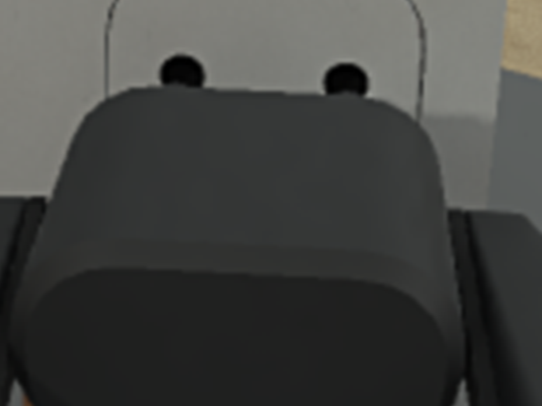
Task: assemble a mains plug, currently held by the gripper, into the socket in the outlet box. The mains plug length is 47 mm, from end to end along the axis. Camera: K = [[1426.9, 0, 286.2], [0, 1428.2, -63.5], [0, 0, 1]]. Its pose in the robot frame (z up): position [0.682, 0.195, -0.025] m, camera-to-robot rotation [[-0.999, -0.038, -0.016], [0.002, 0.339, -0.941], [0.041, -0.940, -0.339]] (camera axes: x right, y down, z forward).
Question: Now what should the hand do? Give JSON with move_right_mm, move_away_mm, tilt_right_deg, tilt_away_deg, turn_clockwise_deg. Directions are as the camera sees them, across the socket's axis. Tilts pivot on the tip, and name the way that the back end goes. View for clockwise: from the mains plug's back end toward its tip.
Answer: {"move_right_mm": 0.0, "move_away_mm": 0.3, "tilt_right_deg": 0, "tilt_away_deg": 0, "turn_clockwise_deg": 0}
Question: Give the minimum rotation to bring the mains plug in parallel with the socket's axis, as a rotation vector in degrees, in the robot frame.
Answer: [0, 0, 0]
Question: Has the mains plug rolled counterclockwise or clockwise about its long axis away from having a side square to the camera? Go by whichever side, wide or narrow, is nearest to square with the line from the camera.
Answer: Counterclockwise
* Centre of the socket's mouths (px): (264, 79)
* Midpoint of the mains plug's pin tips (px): (261, 102)
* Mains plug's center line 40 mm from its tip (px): (240, 313)
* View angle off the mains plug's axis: 27°
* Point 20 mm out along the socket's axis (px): (255, 163)
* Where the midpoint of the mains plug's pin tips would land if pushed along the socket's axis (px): (264, 77)
